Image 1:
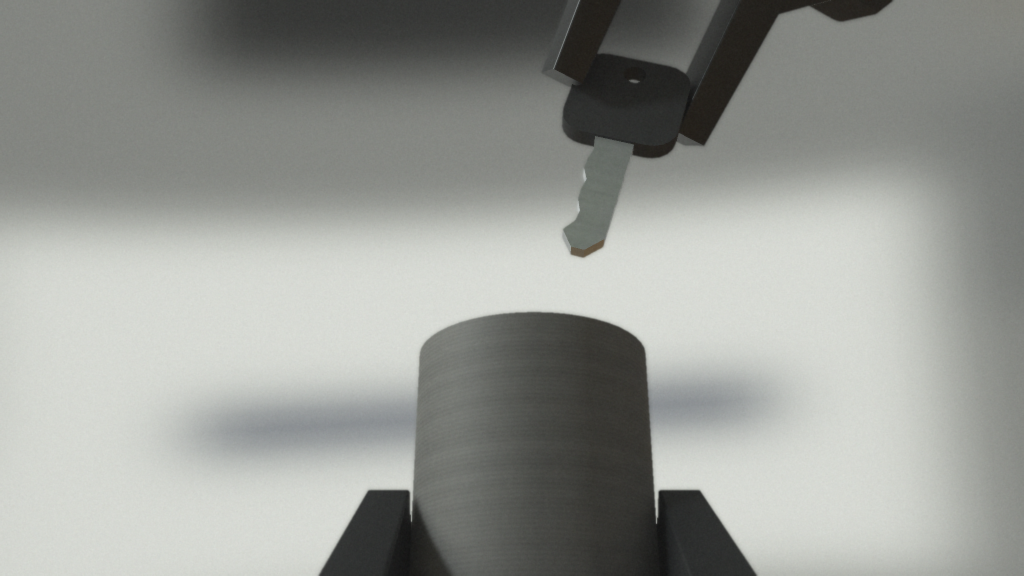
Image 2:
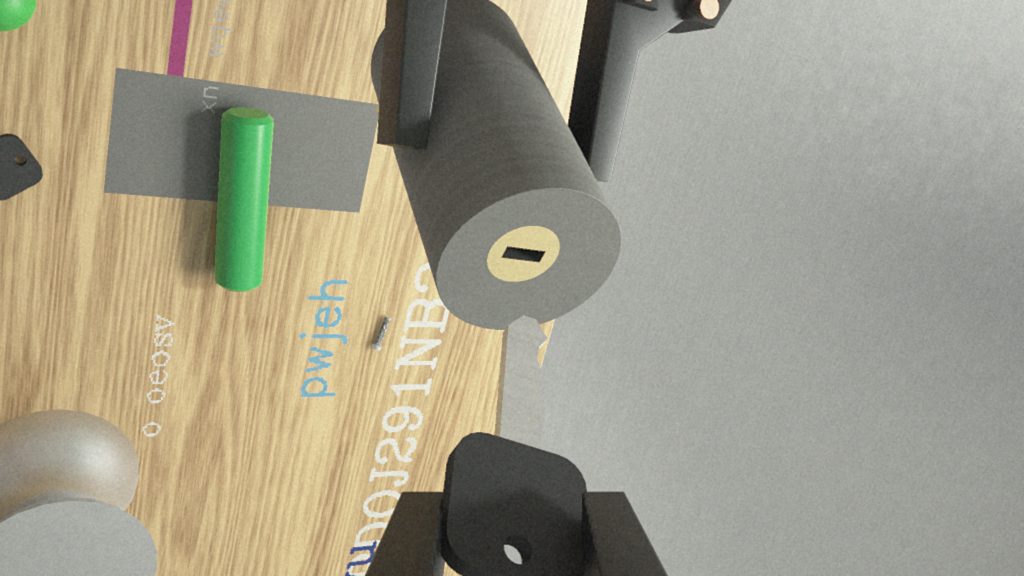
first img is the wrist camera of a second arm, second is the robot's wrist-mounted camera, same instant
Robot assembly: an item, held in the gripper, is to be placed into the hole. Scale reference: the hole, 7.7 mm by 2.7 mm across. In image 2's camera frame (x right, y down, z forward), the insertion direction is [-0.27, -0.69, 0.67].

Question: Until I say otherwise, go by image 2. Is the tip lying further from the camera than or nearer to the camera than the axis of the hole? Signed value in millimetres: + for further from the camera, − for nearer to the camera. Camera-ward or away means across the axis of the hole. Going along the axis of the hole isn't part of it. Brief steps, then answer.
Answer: Image 2: tip at [526, 321], hole at [523, 254]
Image 1: tip at [577, 252], hole at [547, 353]
Let g be the gap along the axis, d the offset away from image 2's camera, and s the offset to the right in image 2
s ≈ -3.6 mm
In image 2 it looks 10.1 mm out along the axis: 0.73 g + 0.68 d + 0.01 s = 10.1
In image 1 it looks 15.7 mm out along the axis: 0.93 g - 0.29 d + 0.25 s = 15.7
Solving: g = 16.9 mm, d = -3.2 mm
So: -3.2

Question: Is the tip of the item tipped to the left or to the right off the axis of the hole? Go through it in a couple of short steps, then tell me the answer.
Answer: Tip at [526, 321]
30 mm back along its center line: [517, 486]
If it were straight, that would be at [587, 477]
The difference has a component of 68.6 px to the left
At about 7.21 px/mm, that's 68.6 / 7.21 = 9.5 mm
Its rear end leans asin(9.5 / 30) = 18° that way, so its tip points to the right
So: right

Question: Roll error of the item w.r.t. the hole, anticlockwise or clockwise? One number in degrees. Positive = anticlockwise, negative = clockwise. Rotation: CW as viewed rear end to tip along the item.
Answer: -1

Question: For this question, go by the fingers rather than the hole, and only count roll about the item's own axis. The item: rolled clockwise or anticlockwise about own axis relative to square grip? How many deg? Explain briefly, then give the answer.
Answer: Across its tip, its midline runs from [520, 319] to [533, 323]
Square in the fingers, that would run from [520, 320] to [533, 321]
So it's rolled about 24° clockwise
So: clockwise, 24 deg
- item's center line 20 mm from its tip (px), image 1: [607, 161]
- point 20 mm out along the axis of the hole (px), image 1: [546, 235]
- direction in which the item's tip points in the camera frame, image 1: [-0.29, 0.78, -0.55]
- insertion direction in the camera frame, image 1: [0.00, 0.90, -0.44]
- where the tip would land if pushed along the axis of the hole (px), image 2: [499, 250]
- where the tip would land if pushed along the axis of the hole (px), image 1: [580, 352]
